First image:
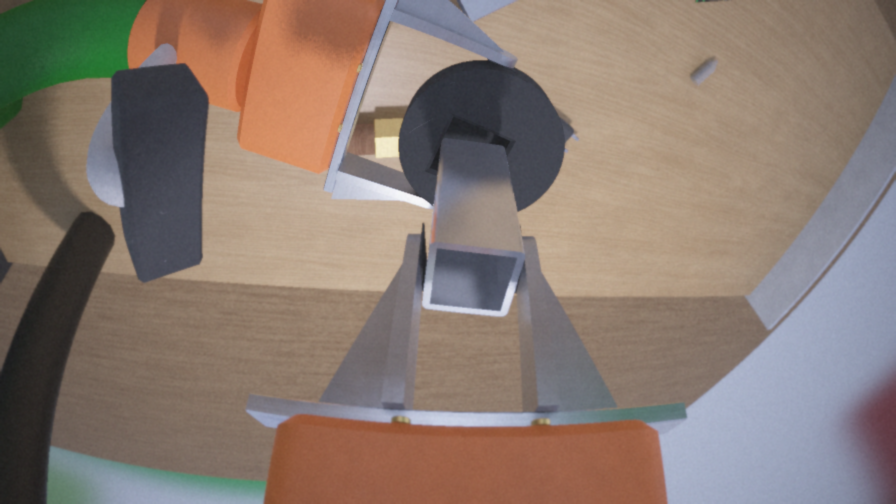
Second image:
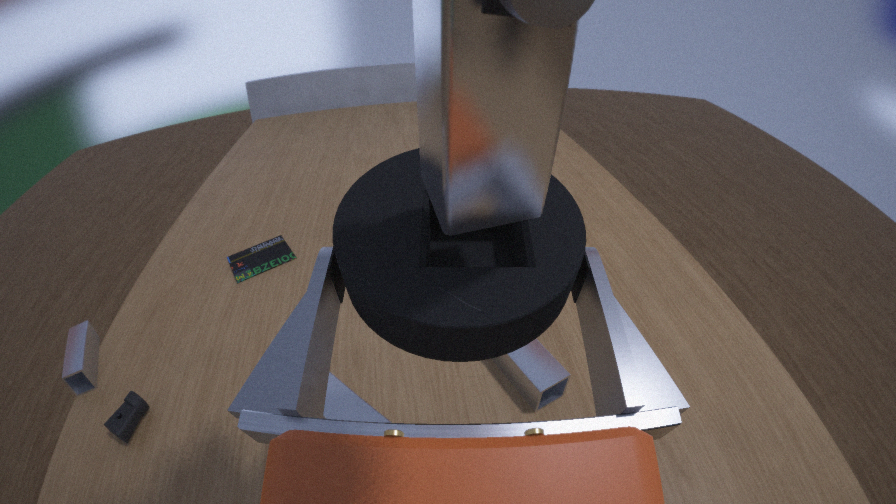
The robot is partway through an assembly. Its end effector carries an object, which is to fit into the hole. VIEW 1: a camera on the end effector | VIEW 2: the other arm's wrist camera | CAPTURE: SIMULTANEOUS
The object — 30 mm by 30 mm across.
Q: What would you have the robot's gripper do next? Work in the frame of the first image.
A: Roll the object 16 degrees clockwise, as seen from its rear end. Then guide it straight in.
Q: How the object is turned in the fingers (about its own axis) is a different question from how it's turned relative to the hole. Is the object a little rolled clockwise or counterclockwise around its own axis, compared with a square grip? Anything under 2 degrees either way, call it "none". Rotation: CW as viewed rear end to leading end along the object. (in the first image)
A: Clockwise
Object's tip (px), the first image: [469, 169]
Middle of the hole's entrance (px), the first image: [469, 156]
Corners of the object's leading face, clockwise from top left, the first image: [441, 137], [505, 146], [494, 199], [435, 192]
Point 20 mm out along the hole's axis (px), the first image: [469, 174]
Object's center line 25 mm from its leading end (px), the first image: [469, 196]
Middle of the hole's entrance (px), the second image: [475, 225]
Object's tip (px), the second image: [479, 191]
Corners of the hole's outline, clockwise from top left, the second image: [428, 193], [517, 194], [529, 262], [425, 262]
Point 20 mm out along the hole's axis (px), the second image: [478, 177]
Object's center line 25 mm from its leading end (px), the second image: [483, 120]
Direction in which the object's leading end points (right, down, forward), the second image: [0.00, 0.65, 0.76]
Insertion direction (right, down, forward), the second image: [0.00, 0.65, 0.76]
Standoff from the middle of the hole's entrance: 14.4 mm
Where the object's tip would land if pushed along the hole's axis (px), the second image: [476, 225]
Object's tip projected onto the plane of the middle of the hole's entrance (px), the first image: [469, 156]
